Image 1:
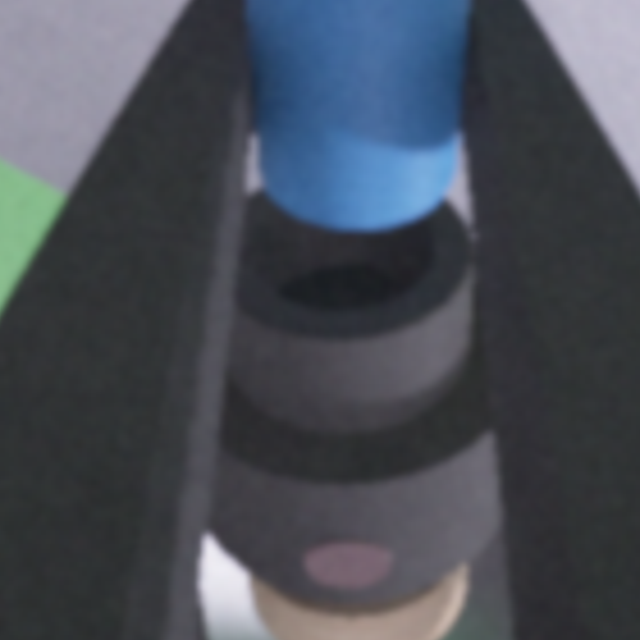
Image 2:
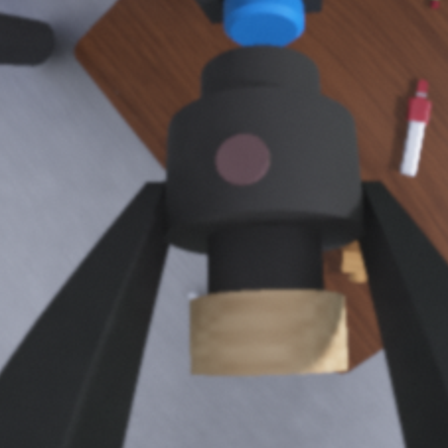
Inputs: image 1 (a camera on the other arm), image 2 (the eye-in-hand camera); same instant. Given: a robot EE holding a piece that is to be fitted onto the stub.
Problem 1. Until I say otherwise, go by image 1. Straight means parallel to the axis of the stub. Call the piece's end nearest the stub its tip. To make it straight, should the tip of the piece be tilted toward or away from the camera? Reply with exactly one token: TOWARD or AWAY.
TOWARD
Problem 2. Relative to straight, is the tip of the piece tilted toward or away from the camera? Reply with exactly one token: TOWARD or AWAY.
AWAY
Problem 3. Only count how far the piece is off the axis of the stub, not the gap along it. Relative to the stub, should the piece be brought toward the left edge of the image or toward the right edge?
It should be brought toward the right edge.
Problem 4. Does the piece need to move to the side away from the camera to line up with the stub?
No
